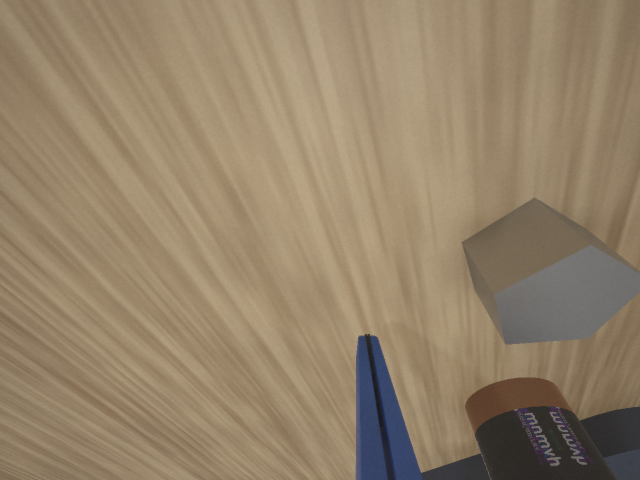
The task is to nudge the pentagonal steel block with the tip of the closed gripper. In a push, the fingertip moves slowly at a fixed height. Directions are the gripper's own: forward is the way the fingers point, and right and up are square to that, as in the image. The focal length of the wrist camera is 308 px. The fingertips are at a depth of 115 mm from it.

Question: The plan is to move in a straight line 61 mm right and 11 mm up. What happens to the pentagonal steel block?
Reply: It slides, and turns counterclockwise by about 35° (seen from above).

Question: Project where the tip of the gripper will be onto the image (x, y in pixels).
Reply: (542, 323)

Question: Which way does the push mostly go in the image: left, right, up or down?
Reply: right

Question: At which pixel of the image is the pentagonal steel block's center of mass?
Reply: (538, 275)

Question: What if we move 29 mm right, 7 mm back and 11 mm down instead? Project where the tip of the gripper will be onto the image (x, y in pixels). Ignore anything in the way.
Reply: (443, 376)

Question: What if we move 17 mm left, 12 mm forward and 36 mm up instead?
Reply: (321, 245)

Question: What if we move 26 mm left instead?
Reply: (297, 342)

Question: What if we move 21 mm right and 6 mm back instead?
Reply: (426, 357)

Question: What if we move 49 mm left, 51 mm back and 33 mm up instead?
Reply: (132, 473)
